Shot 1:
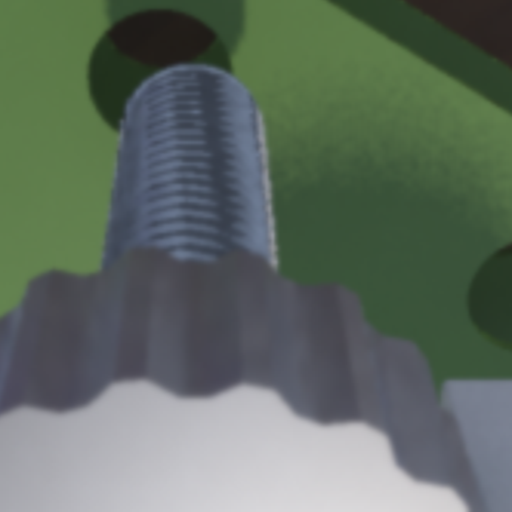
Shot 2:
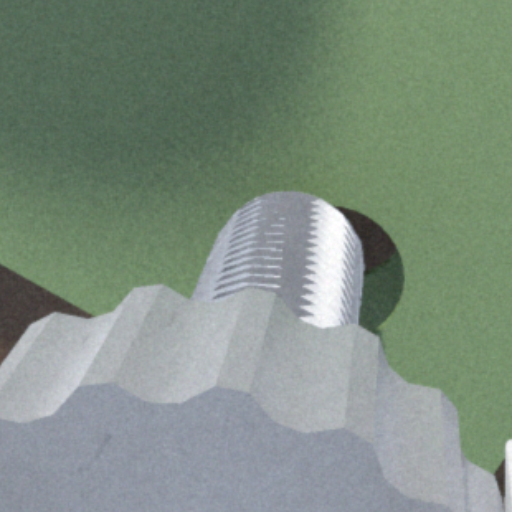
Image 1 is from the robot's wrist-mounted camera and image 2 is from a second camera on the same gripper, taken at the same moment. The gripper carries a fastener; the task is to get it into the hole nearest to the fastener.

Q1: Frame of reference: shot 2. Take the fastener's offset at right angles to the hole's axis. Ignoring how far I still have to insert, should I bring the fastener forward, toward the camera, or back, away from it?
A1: I should bring it back.
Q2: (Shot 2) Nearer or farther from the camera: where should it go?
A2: farther
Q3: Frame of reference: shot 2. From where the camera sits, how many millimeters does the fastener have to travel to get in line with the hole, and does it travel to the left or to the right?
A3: 5.8 mm, to the right
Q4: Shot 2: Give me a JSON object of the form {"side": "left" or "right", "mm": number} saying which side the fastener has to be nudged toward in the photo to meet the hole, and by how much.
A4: {"side": "right", "mm": 5.8}
